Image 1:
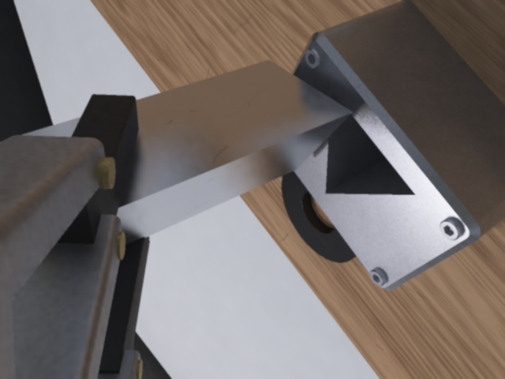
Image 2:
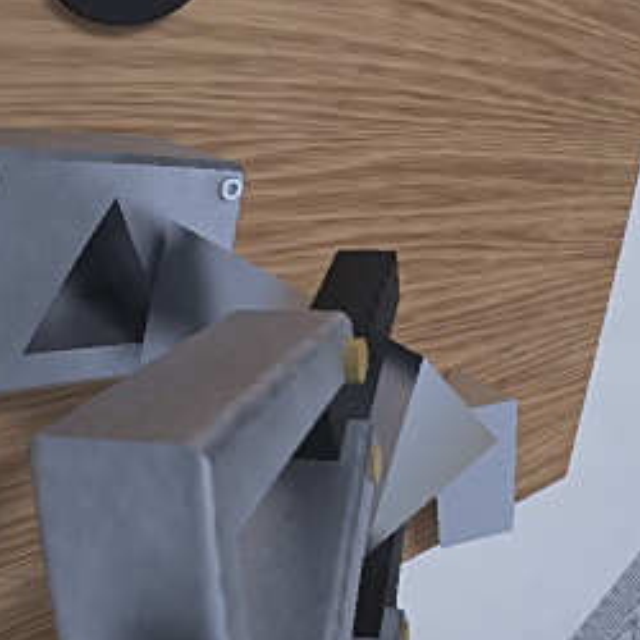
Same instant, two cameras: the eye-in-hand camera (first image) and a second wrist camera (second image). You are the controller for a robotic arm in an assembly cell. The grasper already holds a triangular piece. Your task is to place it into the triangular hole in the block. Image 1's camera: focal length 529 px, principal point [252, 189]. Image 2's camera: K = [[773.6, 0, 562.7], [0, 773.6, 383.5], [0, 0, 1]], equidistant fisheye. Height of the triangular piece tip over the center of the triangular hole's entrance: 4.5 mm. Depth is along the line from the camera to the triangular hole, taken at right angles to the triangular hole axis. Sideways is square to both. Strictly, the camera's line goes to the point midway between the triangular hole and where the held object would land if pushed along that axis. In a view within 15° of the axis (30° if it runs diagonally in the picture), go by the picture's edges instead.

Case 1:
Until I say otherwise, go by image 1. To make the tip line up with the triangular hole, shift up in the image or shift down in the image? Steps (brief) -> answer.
Tip at [303, 115], triangular hole at [354, 160]
Gap along the axis ≈ 4.5 mm
Pushed straight in, it lands at [315, 109]
Its miss has a component of 62.8 px up in the image
Scale that way ≈ 3.59 px/mm
Offset = 62.8 / 3.59 = 17.5 mm
So: Down

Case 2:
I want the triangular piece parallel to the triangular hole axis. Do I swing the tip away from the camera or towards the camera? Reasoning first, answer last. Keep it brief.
If it were straight, the triangular piece would be seen about 53° from end-on
It's seen about 52° from end-on
Its back end leans 53 - 52 = 1° towards the camera, so its tip points away from the camera
So: Towards

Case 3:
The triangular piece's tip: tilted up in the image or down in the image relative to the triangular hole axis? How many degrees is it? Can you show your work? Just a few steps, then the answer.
Tip at [303, 115]
50 mm back along its center line: [143, 176]
If it were straight, that would be at [146, 187]
The difference has a component of 10.6 px up in the image
At about 4.3 px/mm, that's 10.6 / 4.3 = 2.5 mm
Its back end leans asin(2.5 / 50) = 3° that way, so its tip points down in the image
So: 3° down

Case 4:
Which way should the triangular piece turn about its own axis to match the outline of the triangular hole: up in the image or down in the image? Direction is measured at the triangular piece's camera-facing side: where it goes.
Down

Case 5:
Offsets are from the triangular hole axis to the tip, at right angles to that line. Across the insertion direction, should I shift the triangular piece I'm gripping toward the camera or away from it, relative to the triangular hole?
I should shift it toward the camera.

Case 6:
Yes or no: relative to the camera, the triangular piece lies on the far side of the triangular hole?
Yes
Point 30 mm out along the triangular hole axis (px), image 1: [271, 206]
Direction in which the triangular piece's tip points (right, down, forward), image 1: [0.79, -0.36, 0.50]
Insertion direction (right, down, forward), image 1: [0.78, -0.41, 0.47]
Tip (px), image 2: [190, 300]
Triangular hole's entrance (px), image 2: [104, 298]
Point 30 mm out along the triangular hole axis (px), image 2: [172, 349]
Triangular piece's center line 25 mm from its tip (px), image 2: [257, 345]
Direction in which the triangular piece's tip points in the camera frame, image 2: [-0.82, -0.40, 0.41]
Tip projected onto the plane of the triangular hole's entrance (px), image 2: [180, 294]

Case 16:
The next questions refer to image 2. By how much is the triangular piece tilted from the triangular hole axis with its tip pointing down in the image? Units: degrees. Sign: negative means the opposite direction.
-1
